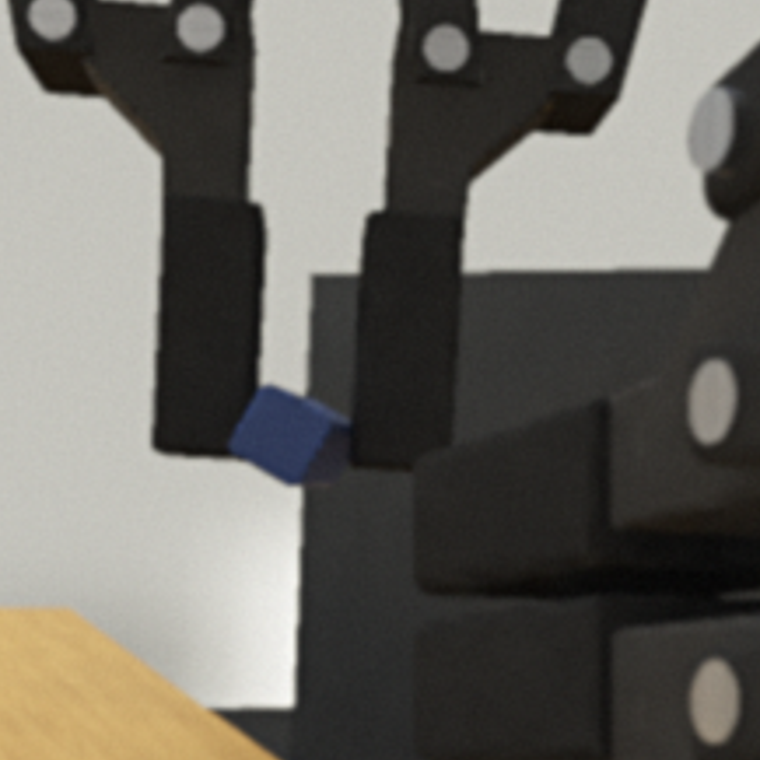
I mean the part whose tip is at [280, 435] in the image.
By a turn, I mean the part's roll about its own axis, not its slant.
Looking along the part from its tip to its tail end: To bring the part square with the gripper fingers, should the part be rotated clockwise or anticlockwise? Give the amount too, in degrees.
27.1 degrees anticlockwise
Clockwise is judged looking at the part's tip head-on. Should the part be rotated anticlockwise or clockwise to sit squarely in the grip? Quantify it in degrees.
27.1 degrees anticlockwise
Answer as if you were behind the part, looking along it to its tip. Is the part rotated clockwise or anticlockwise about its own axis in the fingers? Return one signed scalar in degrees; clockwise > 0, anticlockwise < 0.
-27.1
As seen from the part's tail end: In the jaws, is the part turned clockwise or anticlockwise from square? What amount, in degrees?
27.1 degrees anticlockwise
